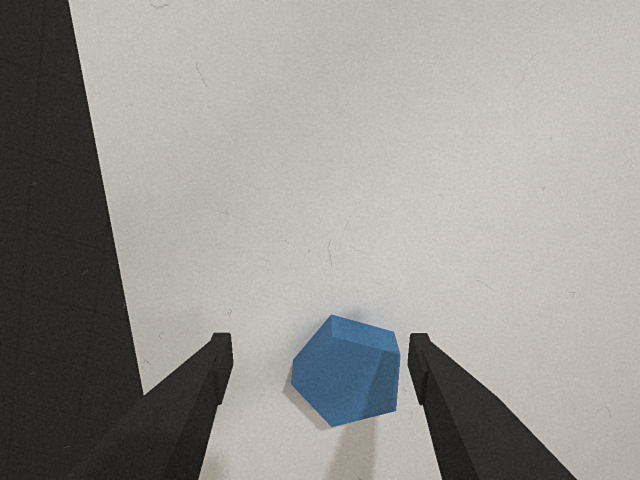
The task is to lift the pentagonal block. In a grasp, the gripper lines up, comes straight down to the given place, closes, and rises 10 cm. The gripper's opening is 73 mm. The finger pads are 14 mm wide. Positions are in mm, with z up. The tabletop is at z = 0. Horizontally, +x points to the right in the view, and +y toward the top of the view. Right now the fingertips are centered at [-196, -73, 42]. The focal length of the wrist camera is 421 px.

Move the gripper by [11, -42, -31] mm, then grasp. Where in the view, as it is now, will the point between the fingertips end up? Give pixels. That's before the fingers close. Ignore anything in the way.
[341, 379]

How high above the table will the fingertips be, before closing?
11 mm

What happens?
It's held firmly, and lifts cleanly.

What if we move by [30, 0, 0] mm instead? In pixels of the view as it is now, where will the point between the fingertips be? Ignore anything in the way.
[392, 349]
